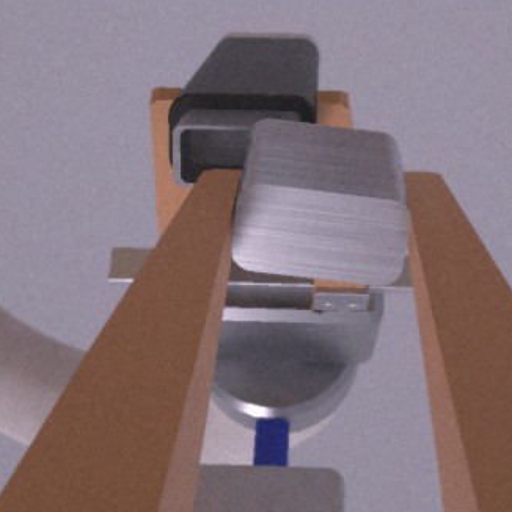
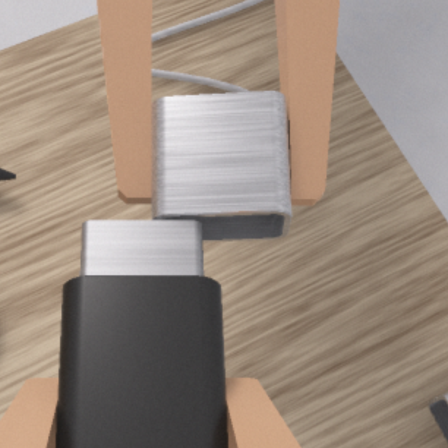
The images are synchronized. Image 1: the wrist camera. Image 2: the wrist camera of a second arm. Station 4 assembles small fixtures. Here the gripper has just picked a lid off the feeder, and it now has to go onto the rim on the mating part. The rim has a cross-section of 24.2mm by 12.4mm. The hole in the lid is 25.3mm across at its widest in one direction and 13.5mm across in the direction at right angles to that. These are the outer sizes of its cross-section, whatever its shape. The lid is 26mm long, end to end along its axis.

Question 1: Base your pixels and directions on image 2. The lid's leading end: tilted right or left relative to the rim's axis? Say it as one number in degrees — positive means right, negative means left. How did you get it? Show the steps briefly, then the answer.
Leading end at (221, 228)
20 mm back along its center line: (219, 139)
If it were straight, that would be at (217, 148)
The difference has a component of 1.1 px right
At about 4.69 px/mm, that's 1.1 / 4.69 = 0.2 mm
Its tail end leans asin(0.2 / 20) = 1° that way, so its leading end points left
Answer: -1
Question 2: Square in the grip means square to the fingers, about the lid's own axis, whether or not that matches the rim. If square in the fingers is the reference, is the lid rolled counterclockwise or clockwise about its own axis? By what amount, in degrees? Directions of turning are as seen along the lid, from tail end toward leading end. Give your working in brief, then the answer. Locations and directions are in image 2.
Across its leading end, its midline runs from (153, 230) to (290, 225)
Square in the fingers, that would run from (153, 227) to (289, 228)
So it's rolled about 7° clockwise
Answer: 7° clockwise
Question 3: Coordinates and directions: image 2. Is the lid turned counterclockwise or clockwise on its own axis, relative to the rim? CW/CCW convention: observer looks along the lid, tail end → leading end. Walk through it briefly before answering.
Across its leading end, its midline runs from (153, 230) to (290, 225)
Matched to the rim, that would run from (153, 228) to (289, 228)
So it's rolled about 6° clockwise
Answer: Clockwise
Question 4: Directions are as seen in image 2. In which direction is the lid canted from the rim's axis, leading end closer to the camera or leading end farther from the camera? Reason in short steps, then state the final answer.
Leading end at (221, 228)
20 mm back along its center line: (219, 139)
If it were straight, that would be at (217, 148)
The difference has a component of 9.8 px closer to the camera
At about 2.86 px/mm, that's 9.8 / 2.86 = 3.4 mm
Its tail end leans asin(3.4 / 20) = 10° that way, so its leading end points farther from the camera
Answer: Farther
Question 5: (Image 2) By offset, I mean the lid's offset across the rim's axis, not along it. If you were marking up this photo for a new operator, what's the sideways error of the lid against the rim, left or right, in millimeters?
Right, 16.3 mm
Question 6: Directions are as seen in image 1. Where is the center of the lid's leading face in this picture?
(321, 163)
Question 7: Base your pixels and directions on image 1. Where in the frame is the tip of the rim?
(235, 157)
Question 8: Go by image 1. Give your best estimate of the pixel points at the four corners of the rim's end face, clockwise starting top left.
(172, 124), (299, 127), (298, 189), (173, 186)
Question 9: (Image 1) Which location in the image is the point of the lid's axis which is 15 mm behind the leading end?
(320, 202)
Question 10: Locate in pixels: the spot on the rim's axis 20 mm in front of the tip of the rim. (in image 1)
(224, 190)
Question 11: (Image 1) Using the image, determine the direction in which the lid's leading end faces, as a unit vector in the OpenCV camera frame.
[0.03, -0.39, 0.92]
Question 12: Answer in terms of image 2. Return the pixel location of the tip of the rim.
(142, 236)
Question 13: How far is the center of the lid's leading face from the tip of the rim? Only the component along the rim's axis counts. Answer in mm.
1.7 mm
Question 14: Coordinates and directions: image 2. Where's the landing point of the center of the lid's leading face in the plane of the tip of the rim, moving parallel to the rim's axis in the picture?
(221, 235)
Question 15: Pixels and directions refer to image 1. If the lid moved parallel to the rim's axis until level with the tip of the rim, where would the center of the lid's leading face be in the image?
(321, 161)
